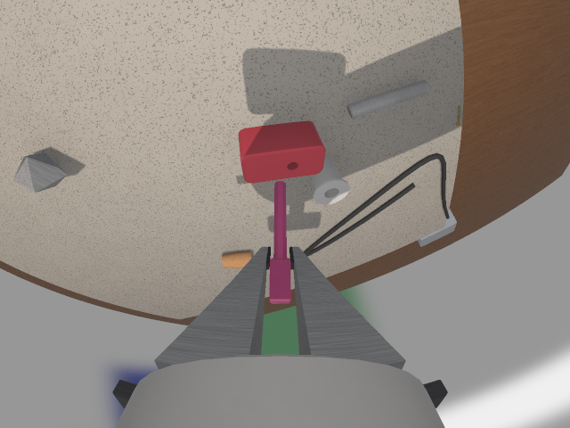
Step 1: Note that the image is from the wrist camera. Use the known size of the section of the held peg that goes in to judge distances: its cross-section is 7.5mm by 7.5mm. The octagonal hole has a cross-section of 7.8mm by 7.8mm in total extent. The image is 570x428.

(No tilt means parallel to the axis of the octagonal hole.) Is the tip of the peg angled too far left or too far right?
Too far right

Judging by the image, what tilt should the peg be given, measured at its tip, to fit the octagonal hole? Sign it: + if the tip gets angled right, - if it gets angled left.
-11°

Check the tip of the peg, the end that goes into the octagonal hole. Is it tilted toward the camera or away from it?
Toward the camera

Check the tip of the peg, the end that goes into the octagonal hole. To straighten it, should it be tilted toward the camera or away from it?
Away from it

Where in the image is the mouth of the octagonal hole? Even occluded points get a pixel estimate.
[292, 166]

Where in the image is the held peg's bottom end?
[280, 183]

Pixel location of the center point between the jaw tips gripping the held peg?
[280, 249]

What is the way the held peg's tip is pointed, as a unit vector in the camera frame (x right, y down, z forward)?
[0.00, -0.86, 0.52]

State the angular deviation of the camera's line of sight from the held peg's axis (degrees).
54

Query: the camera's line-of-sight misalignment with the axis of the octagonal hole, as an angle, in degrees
47

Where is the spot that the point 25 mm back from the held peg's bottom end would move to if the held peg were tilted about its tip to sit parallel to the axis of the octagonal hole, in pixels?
[287, 214]

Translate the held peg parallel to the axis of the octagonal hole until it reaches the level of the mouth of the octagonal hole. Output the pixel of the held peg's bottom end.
[276, 169]
